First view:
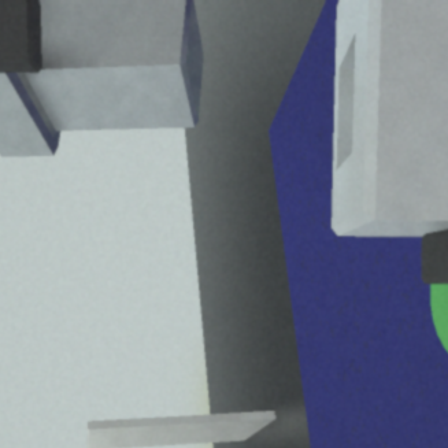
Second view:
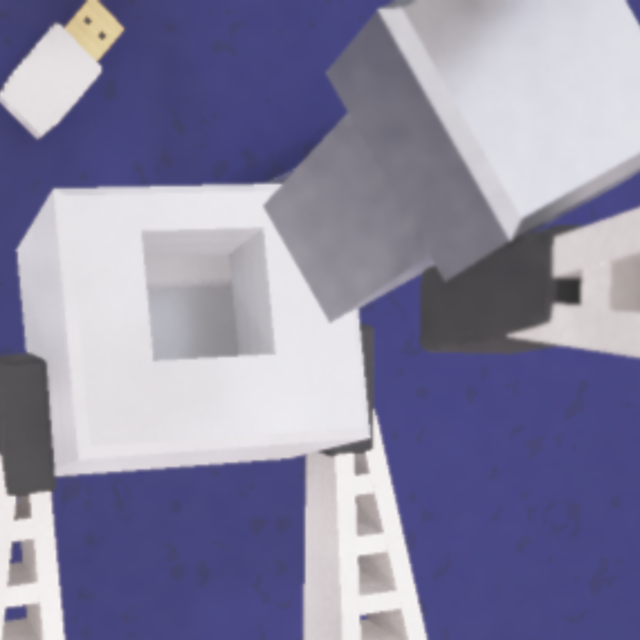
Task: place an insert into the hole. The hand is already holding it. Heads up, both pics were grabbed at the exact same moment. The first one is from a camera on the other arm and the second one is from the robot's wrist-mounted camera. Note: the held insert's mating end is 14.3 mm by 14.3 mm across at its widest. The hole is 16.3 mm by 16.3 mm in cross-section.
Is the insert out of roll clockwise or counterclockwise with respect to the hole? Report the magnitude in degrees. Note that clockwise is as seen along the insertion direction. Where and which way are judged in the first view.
counterclockwise, 24°

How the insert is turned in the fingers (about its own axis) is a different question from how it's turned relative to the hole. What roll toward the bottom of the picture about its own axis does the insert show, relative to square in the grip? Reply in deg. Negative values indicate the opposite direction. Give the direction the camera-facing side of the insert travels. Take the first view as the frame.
-28

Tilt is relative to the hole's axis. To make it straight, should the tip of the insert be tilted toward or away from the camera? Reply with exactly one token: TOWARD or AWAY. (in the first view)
AWAY
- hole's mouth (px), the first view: (345, 107)
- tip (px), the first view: (195, 58)
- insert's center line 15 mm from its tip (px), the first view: (99, 62)
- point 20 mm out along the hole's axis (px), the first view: (212, 107)
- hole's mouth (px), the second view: (209, 293)
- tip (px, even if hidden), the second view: (346, 238)
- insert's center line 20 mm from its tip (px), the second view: (448, 153)
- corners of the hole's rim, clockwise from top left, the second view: (141, 230), (263, 227), (275, 354), (153, 361)
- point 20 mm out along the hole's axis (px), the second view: (272, 247)
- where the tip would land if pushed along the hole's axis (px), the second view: (263, 291)
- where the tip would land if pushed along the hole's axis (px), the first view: (346, 57)

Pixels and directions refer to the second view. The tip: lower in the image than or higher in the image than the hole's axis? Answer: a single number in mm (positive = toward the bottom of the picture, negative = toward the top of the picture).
-0.6

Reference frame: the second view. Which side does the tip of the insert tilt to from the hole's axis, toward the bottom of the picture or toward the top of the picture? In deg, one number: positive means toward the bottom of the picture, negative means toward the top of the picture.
5
